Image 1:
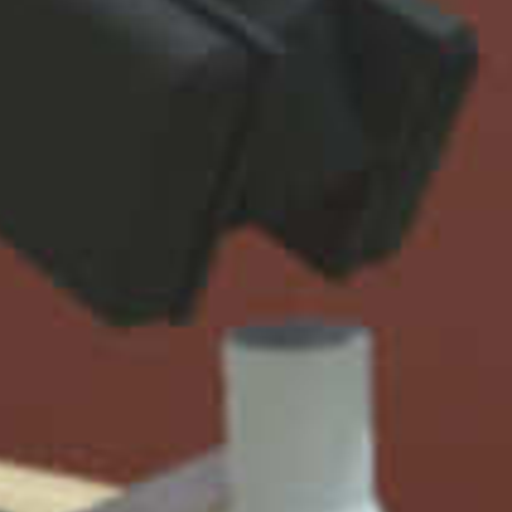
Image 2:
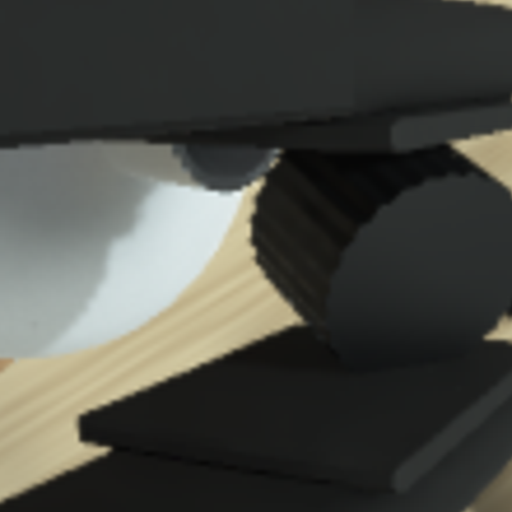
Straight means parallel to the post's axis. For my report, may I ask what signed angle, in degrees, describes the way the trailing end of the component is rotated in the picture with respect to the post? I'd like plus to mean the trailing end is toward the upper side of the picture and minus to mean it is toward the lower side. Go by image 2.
-22°

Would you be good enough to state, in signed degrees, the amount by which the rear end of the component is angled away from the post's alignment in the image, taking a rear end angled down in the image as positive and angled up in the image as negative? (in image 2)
+22°

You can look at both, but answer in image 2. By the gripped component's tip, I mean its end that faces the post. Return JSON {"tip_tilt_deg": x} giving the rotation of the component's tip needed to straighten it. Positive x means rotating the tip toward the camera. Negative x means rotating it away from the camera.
{"tip_tilt_deg": 5}

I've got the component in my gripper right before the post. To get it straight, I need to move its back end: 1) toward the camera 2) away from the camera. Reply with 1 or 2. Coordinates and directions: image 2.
2

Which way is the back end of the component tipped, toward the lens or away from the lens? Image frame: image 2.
Toward the lens

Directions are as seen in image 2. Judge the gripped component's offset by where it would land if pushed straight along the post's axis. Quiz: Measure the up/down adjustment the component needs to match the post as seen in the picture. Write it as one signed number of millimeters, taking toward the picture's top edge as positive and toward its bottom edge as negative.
+5.8 mm

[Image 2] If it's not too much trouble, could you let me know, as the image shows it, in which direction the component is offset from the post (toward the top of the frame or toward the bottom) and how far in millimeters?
Toward the bottom of the frame, 5.8 mm

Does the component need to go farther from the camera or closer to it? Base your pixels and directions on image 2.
Closer to the camera, by 3.4 mm.

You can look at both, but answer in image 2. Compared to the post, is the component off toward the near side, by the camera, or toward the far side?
Toward the far side, 3.4 mm.
